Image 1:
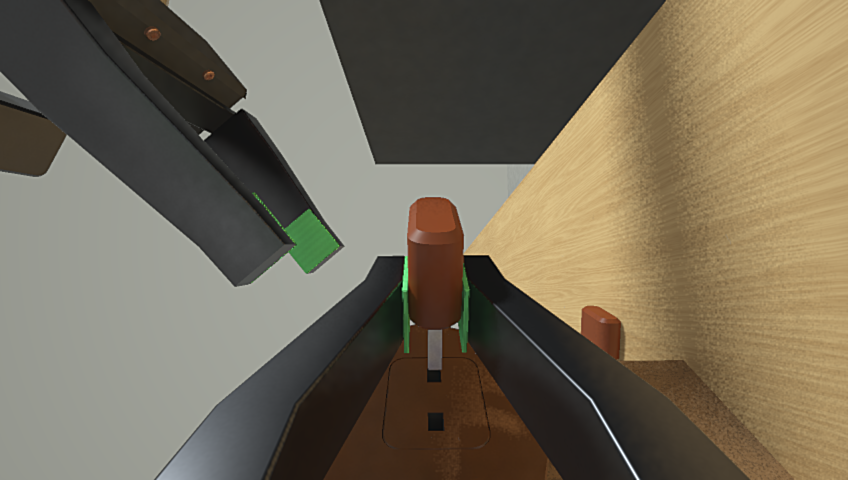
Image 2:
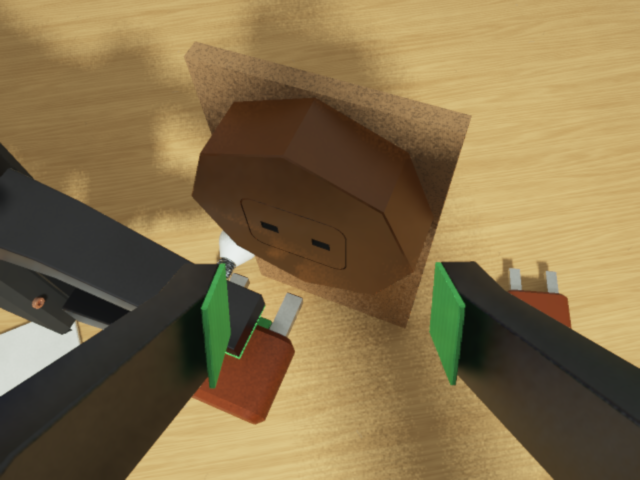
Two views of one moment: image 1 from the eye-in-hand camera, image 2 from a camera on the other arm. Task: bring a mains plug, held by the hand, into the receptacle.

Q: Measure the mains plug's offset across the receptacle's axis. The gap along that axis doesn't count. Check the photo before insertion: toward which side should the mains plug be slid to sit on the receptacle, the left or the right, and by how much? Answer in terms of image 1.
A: The right, 0.6 mm
